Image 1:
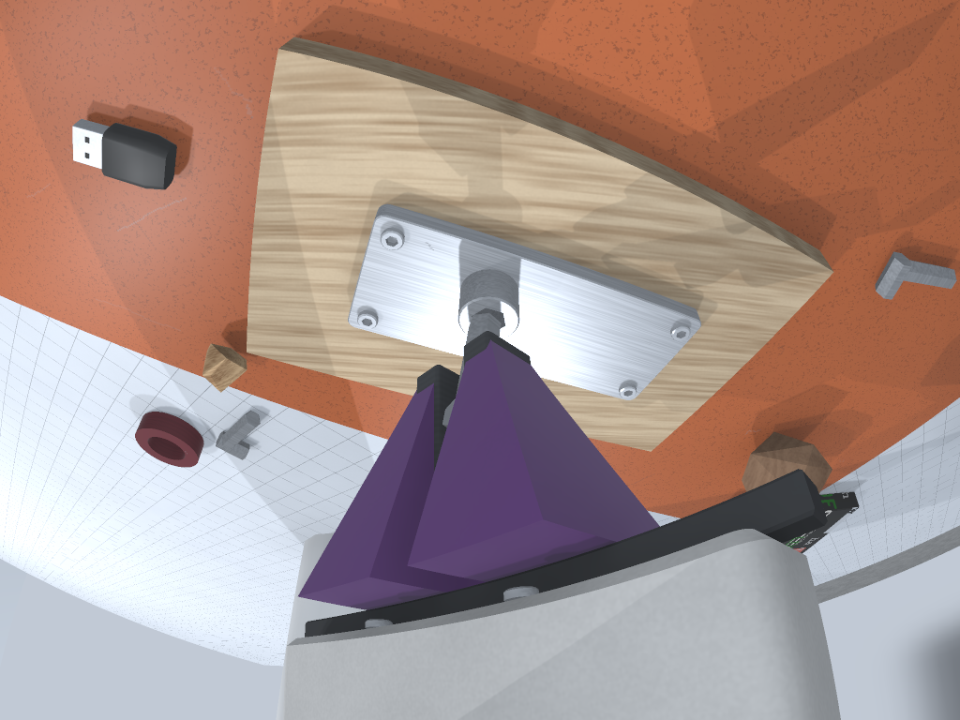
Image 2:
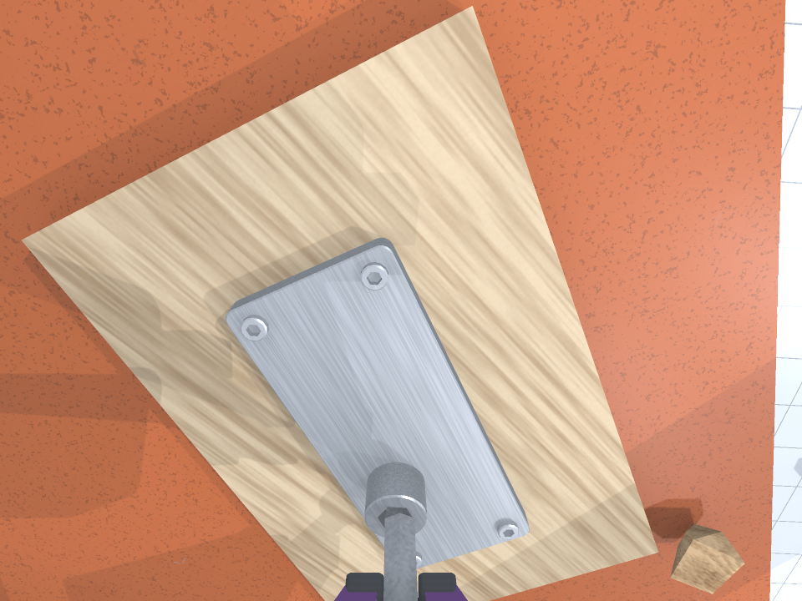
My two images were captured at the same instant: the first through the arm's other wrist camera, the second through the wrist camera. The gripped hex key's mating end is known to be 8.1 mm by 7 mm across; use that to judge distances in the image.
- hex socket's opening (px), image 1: (488, 321)
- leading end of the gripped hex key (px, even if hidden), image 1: (485, 323)
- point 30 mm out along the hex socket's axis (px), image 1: (486, 422)
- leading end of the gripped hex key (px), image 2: (399, 521)
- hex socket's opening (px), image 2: (395, 518)
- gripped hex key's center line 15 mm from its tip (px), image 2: (400, 585)
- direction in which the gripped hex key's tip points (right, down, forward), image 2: [-0.01, -0.53, 0.85]
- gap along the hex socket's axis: 1 mm
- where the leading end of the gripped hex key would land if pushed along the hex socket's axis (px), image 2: (399, 519)
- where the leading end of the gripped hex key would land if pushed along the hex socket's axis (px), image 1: (485, 322)
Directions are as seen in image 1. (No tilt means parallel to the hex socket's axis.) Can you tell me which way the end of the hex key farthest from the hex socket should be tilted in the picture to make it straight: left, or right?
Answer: Right
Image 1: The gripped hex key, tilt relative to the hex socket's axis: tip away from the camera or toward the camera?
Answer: away
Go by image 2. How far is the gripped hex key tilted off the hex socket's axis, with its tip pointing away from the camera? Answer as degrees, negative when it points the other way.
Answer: -6
